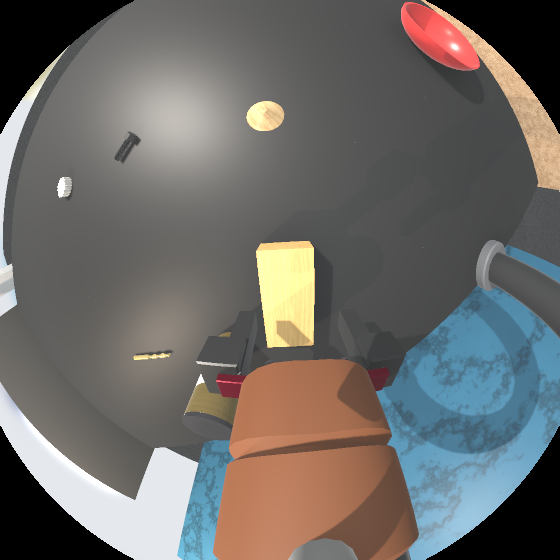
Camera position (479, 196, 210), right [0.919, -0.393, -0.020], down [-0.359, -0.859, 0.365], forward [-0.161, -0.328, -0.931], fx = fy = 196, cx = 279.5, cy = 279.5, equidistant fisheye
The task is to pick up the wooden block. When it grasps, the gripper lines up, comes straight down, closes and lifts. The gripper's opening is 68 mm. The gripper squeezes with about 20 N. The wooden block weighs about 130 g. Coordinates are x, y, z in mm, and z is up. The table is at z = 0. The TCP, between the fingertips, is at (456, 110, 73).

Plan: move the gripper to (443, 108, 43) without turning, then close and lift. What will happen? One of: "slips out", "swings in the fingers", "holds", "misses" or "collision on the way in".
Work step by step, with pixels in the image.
Open fingertips: (250, 308) and (319, 307)
Their height above the table: 43 mm
Way in: clear.
Between the pads: nothing. They close 6 mm short of it.
Answer: misses

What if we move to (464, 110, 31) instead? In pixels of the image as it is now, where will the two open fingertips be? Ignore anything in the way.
(269, 293) and (335, 292)

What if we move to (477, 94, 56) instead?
(287, 315) and (358, 312)

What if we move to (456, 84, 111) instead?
(267, 372) and (356, 368)
